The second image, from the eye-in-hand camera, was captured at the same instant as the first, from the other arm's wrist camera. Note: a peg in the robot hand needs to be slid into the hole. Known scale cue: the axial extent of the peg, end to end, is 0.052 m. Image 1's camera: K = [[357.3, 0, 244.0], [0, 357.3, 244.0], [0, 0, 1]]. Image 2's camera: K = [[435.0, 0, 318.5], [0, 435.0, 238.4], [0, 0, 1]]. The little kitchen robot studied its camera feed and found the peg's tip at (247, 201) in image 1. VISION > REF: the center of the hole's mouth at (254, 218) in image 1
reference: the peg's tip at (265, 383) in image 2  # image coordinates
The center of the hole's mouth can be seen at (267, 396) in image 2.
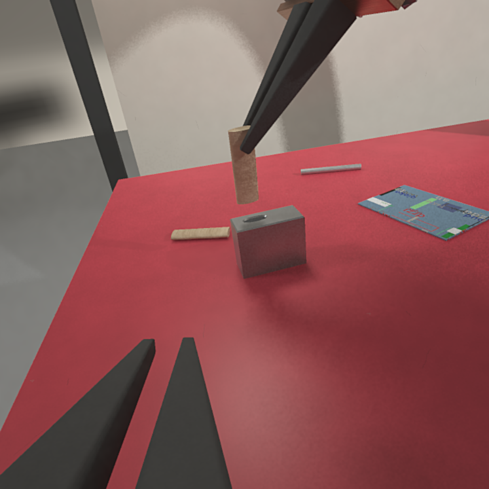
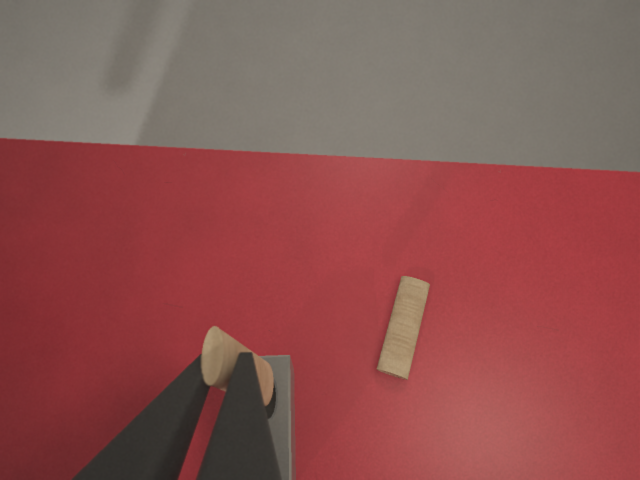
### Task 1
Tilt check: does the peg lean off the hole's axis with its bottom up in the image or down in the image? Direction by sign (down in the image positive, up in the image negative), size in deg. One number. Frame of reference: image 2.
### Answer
1
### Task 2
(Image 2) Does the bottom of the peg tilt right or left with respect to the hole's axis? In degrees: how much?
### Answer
right, 10°
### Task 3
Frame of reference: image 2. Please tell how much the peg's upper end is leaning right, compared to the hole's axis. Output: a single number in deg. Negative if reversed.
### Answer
-10
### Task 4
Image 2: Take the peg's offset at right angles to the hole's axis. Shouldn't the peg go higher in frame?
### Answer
No
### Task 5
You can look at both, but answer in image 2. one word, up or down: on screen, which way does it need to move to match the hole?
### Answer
down
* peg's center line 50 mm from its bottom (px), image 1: (241, 132)
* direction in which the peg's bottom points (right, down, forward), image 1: [0.09, 0.76, 0.65]
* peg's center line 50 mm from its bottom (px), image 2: (215, 356)
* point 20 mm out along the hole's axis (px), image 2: (261, 390)
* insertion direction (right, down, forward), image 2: [-0.01, 0.44, 0.90]
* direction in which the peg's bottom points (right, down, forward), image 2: [0.17, 0.44, 0.88]
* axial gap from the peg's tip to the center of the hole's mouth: 0.0144 m
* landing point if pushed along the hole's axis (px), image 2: (269, 388)
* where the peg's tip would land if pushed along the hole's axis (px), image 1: (250, 219)
